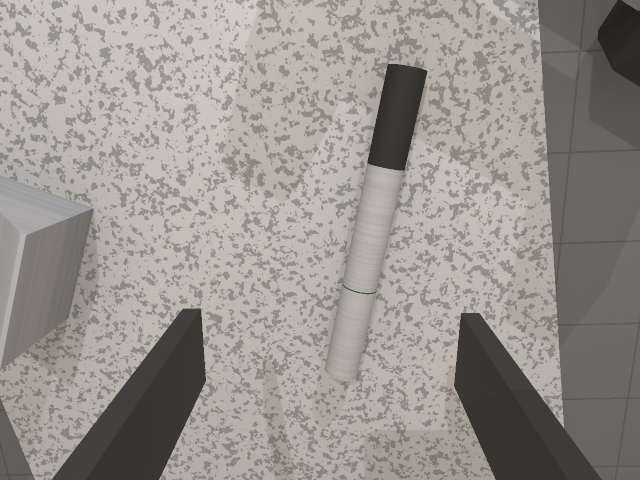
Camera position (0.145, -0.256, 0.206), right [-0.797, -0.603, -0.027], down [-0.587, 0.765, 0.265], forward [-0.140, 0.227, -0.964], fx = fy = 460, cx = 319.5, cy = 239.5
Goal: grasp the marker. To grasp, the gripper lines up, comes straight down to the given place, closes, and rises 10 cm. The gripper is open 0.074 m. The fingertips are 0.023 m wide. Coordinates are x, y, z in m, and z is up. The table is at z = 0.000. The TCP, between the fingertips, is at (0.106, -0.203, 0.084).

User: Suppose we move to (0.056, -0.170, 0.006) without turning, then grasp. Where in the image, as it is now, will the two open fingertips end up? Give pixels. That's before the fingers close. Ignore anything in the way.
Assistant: (295, 372) and (447, 375)

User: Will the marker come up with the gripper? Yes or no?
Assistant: Yes

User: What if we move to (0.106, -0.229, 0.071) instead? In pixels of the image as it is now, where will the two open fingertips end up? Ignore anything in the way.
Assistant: (261, 264) and (502, 267)

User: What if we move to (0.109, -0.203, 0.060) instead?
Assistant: (214, 305) and (431, 309)

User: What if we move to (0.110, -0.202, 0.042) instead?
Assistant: (224, 288) and (418, 291)

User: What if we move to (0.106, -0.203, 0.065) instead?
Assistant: (219, 317) and (440, 321)

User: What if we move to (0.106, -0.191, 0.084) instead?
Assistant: (183, 372) and (429, 377)

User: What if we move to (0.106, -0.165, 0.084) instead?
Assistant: (137, 431) and (373, 436)
